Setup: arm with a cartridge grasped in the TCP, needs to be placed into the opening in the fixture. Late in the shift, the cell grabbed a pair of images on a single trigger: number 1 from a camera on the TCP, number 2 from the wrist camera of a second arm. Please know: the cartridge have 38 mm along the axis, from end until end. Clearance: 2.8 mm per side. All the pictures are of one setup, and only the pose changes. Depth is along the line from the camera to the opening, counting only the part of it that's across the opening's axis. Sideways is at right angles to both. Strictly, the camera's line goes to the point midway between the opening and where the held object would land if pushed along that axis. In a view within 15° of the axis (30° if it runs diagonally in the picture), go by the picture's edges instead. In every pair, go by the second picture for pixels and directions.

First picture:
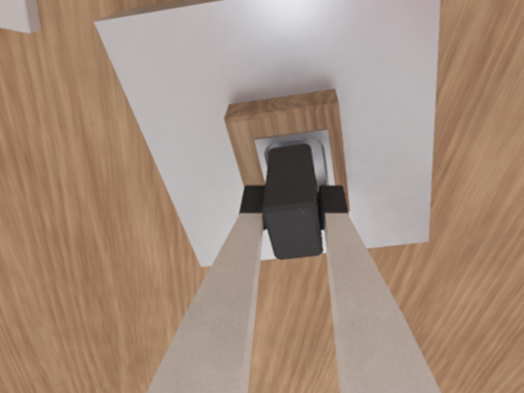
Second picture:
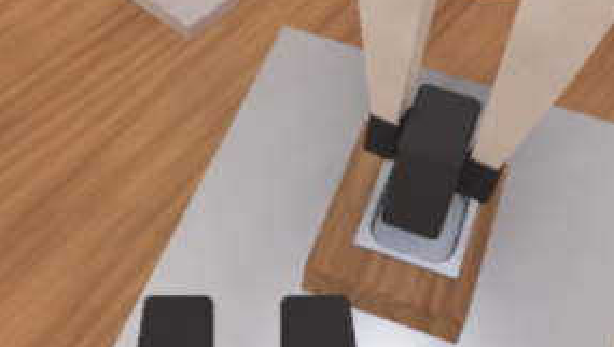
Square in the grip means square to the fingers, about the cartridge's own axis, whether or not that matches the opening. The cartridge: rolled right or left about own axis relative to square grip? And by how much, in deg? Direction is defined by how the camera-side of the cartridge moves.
Right, 9 degrees
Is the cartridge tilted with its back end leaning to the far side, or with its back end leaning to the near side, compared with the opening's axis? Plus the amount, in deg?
0 degrees
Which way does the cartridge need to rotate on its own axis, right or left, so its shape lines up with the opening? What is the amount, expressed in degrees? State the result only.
0 degrees
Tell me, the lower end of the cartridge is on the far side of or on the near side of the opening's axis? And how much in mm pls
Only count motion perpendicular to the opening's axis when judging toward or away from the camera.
Far side, 2.3 mm
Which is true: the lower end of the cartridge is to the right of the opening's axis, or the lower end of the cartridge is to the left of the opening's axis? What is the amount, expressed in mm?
Left, 1.4 mm
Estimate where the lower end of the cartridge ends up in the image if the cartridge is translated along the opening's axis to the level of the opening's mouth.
(418,201)
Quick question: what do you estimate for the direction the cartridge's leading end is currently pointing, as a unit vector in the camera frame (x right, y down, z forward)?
[-0.03, 0.64, 0.77]

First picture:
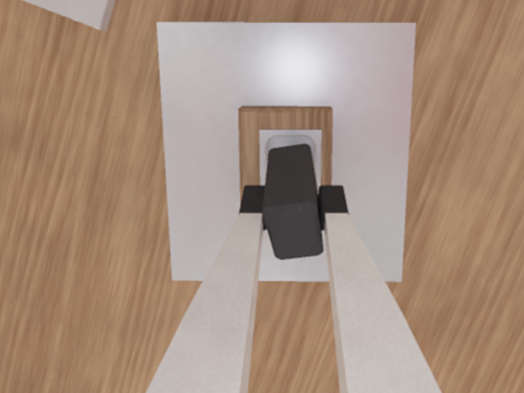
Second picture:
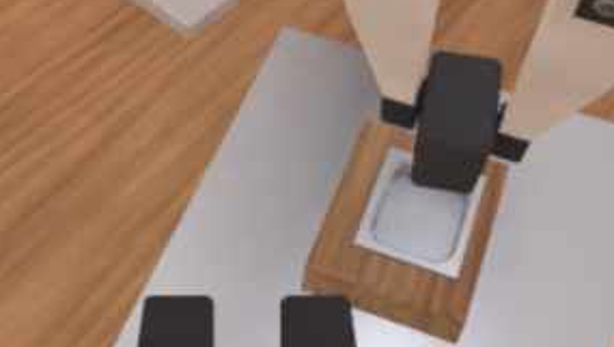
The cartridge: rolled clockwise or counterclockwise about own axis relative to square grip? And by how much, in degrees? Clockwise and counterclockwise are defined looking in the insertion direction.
Counterclockwise, 10 degrees
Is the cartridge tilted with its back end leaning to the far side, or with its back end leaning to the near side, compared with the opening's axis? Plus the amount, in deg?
Near side, 20 degrees
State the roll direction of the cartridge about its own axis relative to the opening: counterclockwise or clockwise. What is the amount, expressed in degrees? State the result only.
Counterclockwise, 10 degrees
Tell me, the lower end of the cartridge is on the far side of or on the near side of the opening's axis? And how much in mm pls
Far side, 6.1 mm
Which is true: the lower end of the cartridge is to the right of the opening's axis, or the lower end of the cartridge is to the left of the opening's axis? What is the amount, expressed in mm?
Right, 1.9 mm
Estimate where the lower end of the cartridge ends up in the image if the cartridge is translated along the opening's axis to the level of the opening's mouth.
(432,195)
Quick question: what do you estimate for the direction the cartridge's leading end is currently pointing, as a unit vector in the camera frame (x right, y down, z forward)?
[0.09, 0.34, 0.94]

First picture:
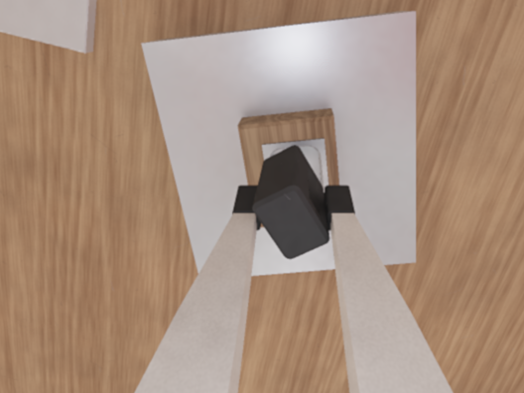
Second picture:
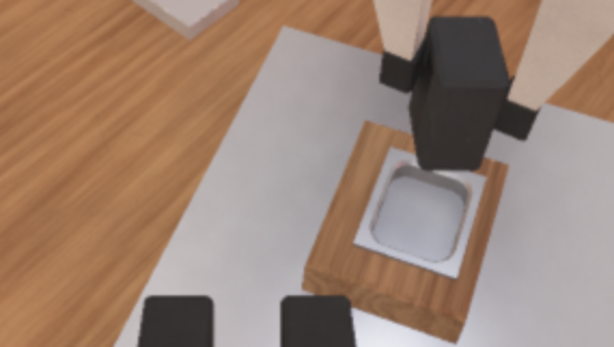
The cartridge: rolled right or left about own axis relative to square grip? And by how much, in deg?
Right, 29 degrees
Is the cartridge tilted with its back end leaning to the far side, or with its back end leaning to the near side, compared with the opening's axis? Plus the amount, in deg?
0 degrees
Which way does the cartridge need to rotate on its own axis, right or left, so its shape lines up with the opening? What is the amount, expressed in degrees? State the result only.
Left, 23 degrees
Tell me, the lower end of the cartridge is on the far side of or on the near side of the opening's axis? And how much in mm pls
Far side, 11.6 mm
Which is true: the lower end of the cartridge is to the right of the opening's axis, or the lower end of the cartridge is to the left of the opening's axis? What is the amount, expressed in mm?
Right, 0.1 mm
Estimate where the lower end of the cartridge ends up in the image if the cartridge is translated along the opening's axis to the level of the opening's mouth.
(430,179)
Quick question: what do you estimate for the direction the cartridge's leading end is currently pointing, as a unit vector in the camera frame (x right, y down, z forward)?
[-0.03, 0.64, 0.77]

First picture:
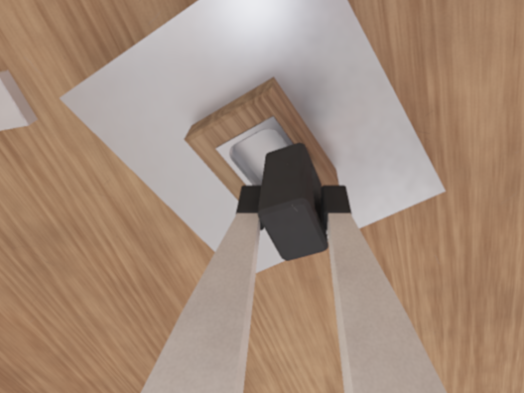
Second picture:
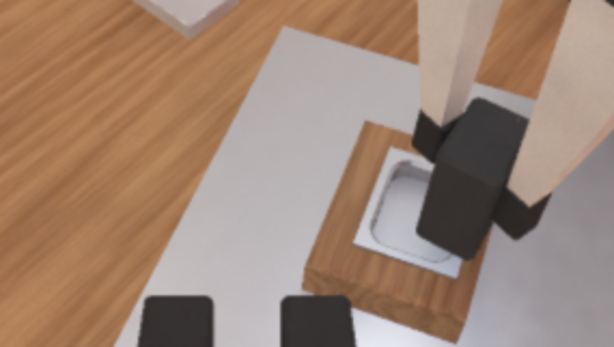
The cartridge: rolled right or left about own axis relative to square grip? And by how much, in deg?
Right, 21 degrees
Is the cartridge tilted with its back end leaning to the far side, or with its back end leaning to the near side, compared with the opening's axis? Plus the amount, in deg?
0 degrees
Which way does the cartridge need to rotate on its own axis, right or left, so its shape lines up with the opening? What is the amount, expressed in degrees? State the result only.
Right, 11 degrees
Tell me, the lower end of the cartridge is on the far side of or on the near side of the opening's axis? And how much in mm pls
Near side, 4.4 mm
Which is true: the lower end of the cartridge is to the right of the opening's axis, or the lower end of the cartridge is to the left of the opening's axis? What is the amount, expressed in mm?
Right, 11.1 mm
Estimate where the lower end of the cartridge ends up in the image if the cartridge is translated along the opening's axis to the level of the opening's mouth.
(454,232)
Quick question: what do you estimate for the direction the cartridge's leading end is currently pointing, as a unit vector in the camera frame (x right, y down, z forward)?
[-0.03, 0.64, 0.77]

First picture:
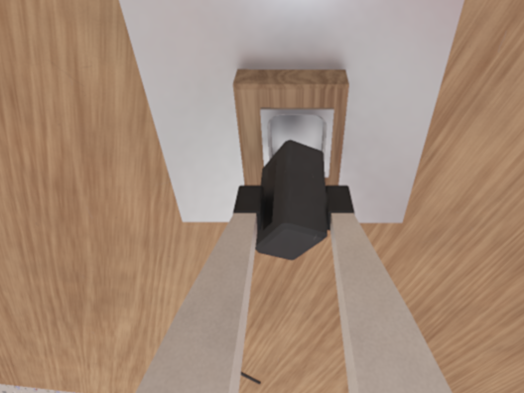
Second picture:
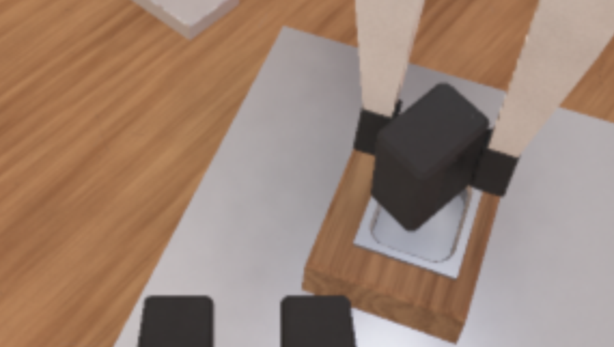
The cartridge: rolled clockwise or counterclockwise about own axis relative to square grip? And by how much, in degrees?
Clockwise, 29 degrees
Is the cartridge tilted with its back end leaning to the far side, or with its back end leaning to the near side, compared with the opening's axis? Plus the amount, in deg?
Near side, 12 degrees
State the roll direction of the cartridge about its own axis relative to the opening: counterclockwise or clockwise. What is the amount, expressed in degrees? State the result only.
Clockwise, 29 degrees
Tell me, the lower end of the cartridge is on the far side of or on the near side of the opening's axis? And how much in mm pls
Far side, 0.1 mm
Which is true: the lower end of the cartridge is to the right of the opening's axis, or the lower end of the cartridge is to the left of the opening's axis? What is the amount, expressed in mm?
Left, 2.0 mm
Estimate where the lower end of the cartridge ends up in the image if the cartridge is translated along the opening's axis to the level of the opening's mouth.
(415,207)
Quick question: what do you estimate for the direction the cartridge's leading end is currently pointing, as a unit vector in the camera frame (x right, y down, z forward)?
[0.06, 0.47, 0.88]

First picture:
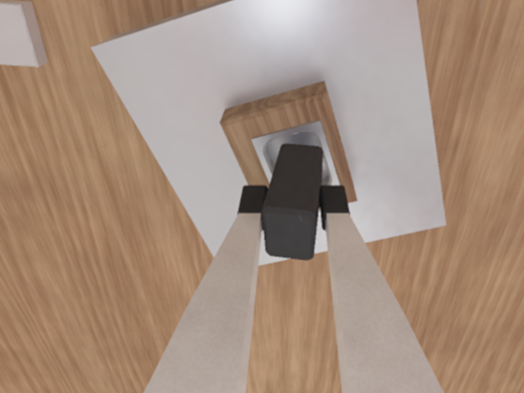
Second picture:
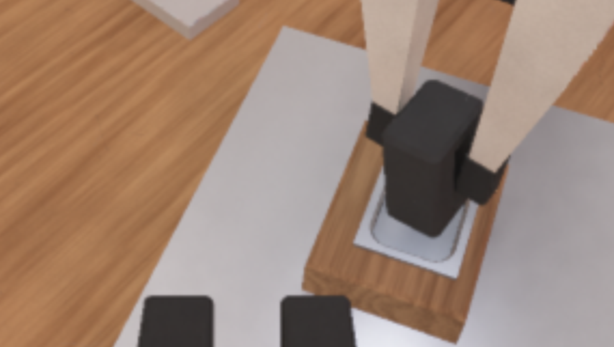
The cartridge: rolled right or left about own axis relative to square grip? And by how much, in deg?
0 degrees
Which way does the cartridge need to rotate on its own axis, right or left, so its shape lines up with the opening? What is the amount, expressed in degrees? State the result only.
Right, 17 degrees
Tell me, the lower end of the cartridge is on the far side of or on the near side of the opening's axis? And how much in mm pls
Far side, 2.0 mm
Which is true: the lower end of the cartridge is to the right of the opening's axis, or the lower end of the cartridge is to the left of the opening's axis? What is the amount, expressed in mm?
Right, 2.2 mm
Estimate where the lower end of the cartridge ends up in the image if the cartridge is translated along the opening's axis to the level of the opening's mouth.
(430,206)
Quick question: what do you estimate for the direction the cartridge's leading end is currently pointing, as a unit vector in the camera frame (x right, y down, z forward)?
[0.15, 0.64, 0.76]
